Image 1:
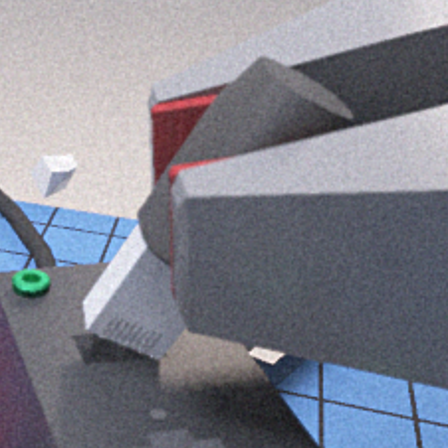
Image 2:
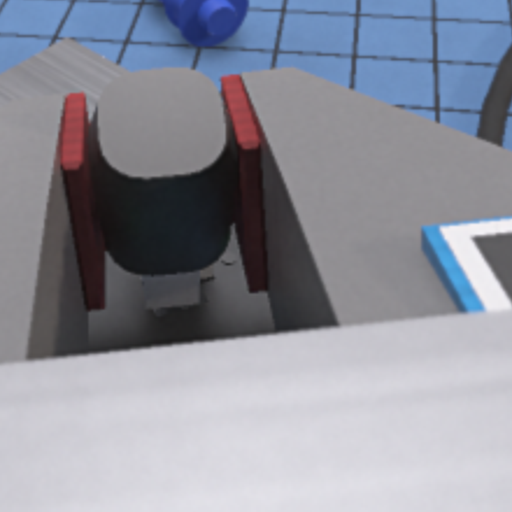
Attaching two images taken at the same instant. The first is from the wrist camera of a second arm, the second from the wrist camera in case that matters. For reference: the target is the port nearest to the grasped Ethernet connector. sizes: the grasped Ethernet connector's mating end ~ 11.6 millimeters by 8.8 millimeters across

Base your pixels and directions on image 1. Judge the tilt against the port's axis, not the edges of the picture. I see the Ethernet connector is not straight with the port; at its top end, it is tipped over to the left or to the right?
It is tipped to the right.

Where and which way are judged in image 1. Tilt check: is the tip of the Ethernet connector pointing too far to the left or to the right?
left

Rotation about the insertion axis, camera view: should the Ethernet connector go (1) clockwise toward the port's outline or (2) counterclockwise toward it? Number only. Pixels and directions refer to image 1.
2

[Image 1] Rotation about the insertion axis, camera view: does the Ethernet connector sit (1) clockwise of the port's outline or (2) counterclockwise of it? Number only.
1
